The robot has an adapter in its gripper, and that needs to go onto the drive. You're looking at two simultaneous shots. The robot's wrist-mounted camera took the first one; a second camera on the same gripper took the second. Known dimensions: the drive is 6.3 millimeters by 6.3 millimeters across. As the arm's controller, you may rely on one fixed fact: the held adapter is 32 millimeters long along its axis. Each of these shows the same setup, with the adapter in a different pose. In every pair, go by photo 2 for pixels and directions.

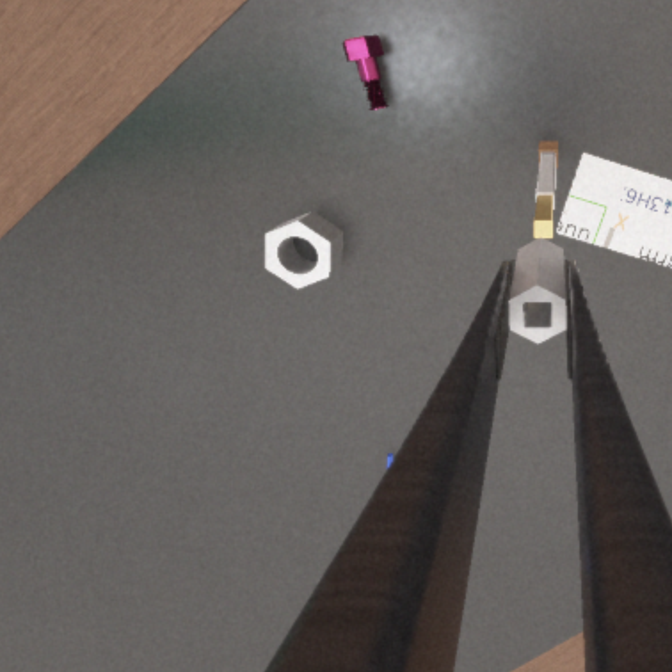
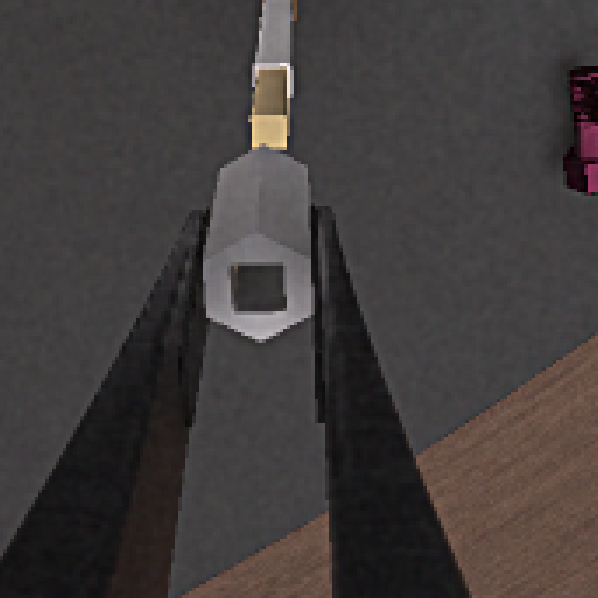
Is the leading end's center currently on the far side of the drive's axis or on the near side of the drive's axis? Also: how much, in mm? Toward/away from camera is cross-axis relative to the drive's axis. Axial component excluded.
0.0 mm
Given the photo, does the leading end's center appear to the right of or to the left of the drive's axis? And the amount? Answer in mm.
0.0 mm
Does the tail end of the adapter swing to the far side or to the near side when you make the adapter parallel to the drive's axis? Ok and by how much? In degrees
0.0 deg
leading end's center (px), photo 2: (265, 190)
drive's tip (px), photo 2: (269, 132)
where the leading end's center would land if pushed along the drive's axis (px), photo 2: (269, 132)

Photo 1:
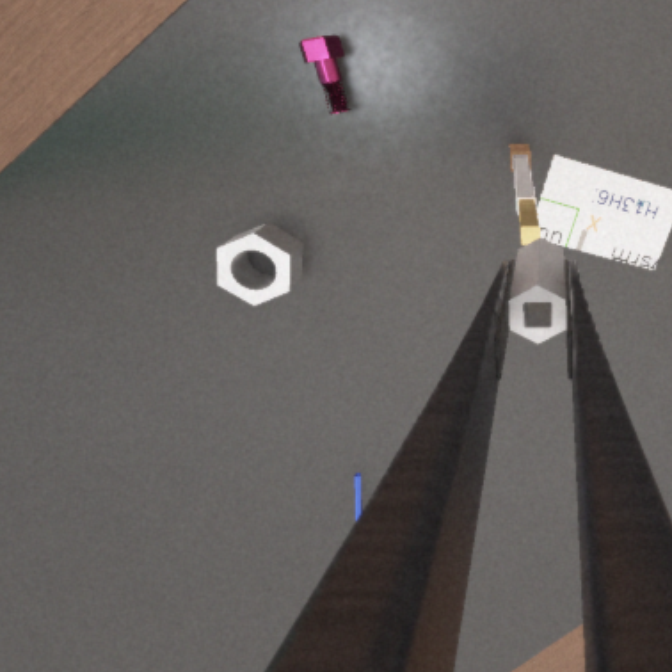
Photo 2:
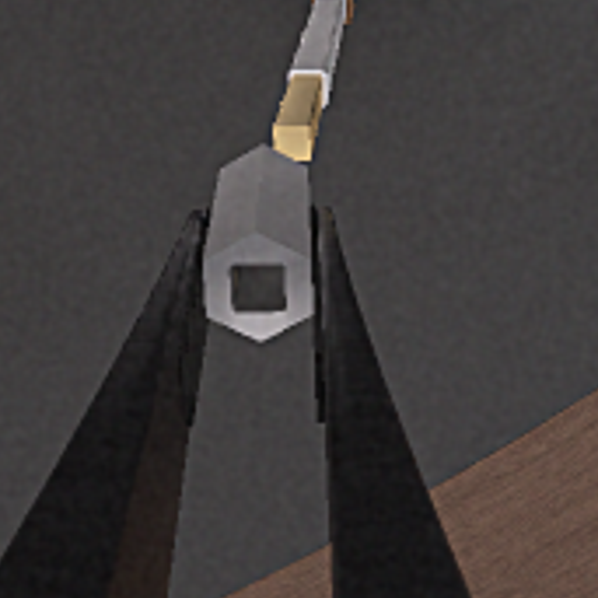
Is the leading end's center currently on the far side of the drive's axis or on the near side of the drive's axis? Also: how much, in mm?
0.6 mm to the far side
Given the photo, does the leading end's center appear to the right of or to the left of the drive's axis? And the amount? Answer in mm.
2.0 mm left
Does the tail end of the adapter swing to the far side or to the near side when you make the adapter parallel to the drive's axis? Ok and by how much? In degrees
1.7 deg to the far side
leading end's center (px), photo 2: (265, 190)
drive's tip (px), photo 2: (292, 143)
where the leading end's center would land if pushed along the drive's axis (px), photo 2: (280, 143)

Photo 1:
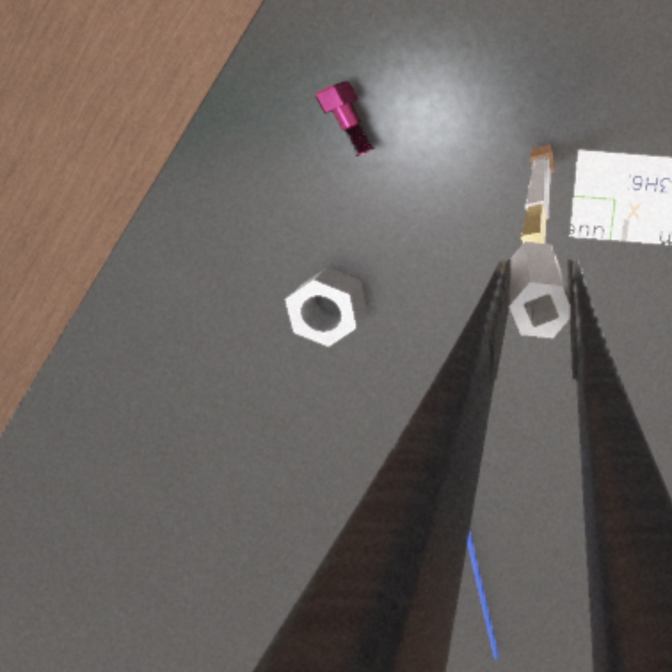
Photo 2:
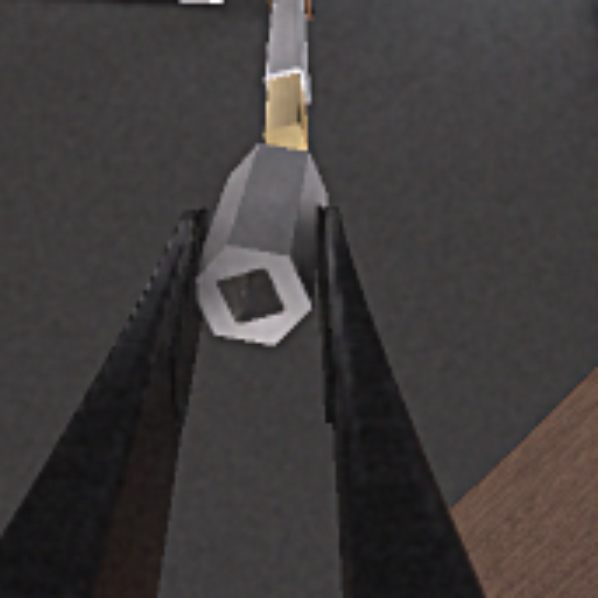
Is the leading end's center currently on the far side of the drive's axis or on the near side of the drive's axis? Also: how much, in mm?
0.4 mm to the far side
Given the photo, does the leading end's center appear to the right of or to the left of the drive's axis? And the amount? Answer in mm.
1.1 mm left
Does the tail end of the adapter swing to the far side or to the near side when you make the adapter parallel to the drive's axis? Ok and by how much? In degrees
3.8 deg to the near side
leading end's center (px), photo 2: (277, 185)
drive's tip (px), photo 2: (286, 145)
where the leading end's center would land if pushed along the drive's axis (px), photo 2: (279, 147)
